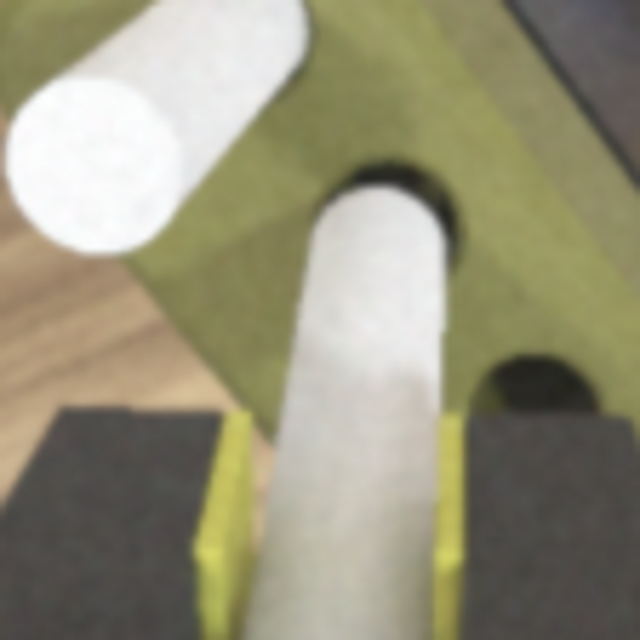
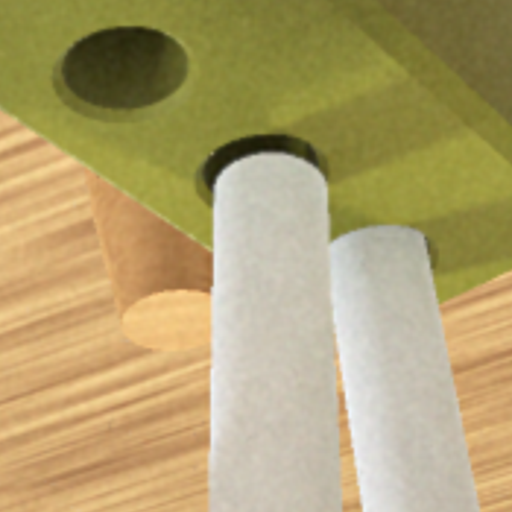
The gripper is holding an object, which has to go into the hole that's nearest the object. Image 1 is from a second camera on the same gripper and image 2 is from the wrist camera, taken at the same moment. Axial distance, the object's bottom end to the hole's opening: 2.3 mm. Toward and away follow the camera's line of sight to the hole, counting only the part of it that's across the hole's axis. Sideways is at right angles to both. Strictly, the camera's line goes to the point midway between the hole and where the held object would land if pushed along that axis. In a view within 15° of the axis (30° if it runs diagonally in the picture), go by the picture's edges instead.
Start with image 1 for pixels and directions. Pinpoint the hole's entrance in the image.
[388, 231]
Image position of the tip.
[377, 250]
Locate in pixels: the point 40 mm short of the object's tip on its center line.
[350, 526]
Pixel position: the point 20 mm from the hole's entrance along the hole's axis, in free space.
[348, 318]
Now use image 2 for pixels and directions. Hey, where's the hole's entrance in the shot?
[261, 176]
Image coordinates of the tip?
[270, 192]
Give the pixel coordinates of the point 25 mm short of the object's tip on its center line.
[274, 450]
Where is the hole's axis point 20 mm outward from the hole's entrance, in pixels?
[288, 384]
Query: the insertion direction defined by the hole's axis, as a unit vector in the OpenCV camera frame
[-0.09, -0.75, 0.65]
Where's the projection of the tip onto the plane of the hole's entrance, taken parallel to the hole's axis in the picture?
[268, 170]
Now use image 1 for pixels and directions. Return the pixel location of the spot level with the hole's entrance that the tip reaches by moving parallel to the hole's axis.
[381, 241]
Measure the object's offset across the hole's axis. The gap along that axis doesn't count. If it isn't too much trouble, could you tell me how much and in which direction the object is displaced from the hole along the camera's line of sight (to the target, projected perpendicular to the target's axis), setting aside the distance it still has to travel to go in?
1.0 mm away from the camera
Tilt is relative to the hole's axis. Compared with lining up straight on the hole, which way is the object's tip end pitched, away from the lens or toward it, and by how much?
Toward the lens, 2°
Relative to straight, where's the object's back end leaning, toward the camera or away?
It's leaning away from the camera.
